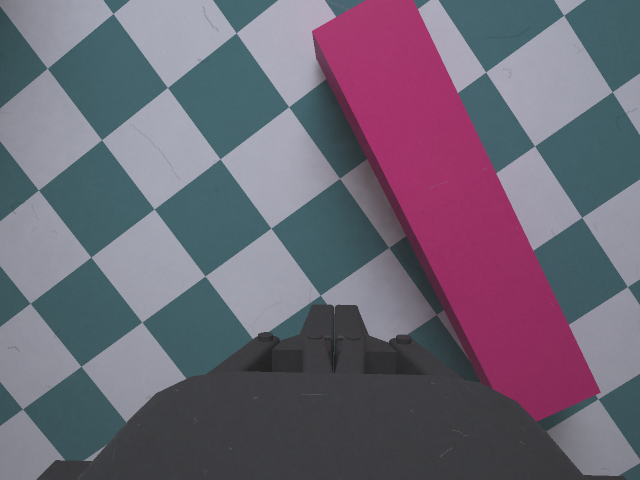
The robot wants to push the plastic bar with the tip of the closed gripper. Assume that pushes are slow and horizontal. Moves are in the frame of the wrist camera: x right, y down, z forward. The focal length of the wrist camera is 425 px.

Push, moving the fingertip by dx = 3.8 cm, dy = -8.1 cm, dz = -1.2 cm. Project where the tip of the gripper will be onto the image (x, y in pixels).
[436, 114]

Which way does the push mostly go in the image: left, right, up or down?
up

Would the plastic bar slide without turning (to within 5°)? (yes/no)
no
